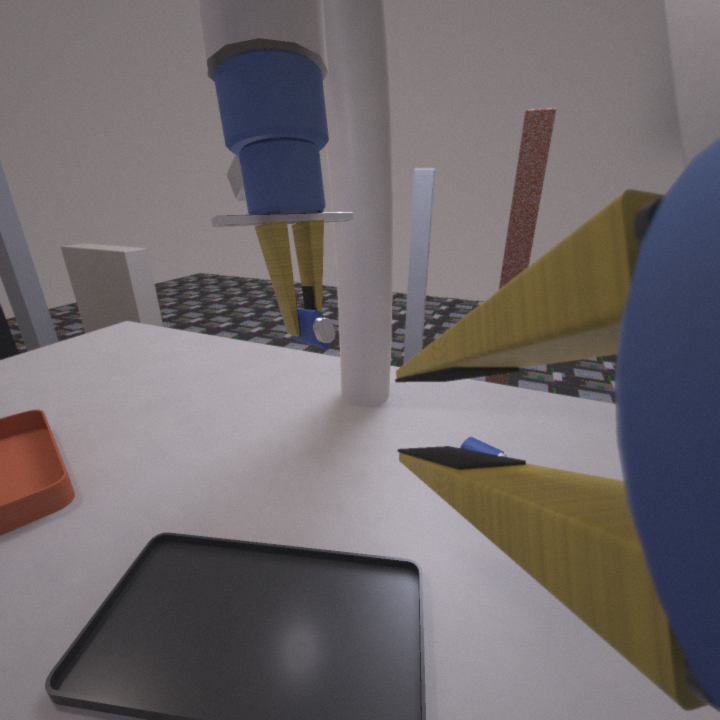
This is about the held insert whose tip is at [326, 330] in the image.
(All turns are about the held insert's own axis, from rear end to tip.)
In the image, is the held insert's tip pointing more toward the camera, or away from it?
toward
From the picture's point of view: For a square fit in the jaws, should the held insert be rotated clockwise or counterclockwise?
clockwise
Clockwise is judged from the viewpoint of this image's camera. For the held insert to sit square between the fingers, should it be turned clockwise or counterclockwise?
clockwise
